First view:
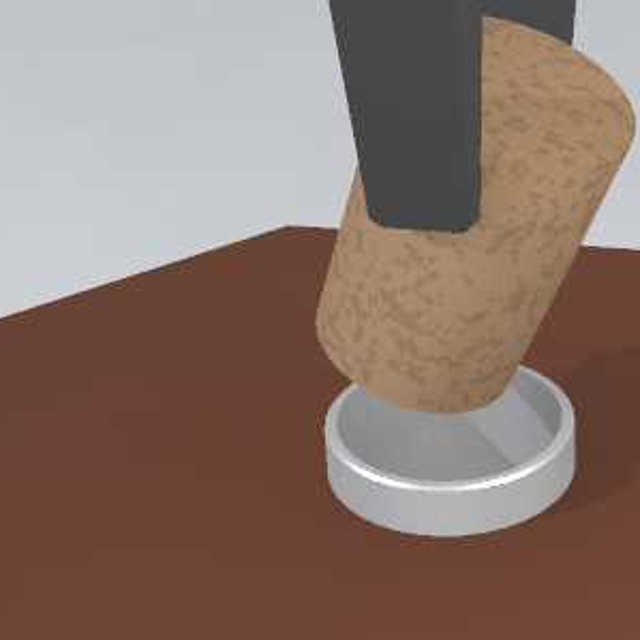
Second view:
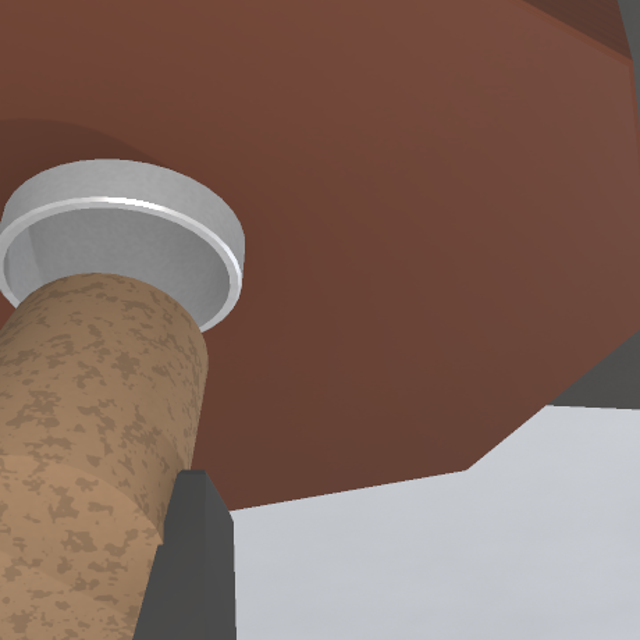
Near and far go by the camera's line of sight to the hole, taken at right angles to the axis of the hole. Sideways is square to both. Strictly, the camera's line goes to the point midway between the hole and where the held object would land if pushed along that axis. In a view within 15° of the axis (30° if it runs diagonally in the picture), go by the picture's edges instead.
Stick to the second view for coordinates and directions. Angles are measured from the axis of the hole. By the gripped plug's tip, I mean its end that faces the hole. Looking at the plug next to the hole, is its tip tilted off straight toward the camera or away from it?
Its tip is tilted off away from the camera.
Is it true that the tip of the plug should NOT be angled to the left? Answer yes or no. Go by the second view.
no
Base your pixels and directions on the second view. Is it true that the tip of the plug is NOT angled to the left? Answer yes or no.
yes
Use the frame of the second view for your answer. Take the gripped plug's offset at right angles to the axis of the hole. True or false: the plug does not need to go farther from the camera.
True
